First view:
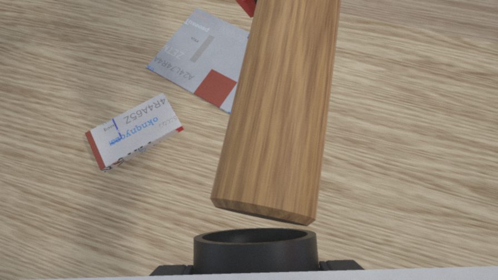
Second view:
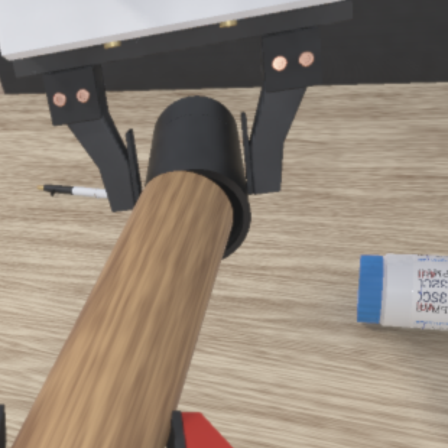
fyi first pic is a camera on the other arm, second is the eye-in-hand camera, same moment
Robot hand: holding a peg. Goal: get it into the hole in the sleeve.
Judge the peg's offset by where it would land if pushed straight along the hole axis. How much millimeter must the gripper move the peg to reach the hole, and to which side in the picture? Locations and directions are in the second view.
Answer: 3 mm to the right
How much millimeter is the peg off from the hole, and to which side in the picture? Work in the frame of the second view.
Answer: 3 mm to the left
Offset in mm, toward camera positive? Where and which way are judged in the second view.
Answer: 7 mm
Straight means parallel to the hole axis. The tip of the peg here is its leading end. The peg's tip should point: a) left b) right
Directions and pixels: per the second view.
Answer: a
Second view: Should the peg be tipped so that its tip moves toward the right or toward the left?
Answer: Its tip should move toward the left.
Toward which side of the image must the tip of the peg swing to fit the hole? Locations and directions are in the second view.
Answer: Left
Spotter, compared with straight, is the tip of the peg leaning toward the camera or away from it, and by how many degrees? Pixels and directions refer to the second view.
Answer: Toward the camera, 7°
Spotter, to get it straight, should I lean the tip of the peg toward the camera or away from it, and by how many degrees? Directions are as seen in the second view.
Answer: Away from the camera, 7°
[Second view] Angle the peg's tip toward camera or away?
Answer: away
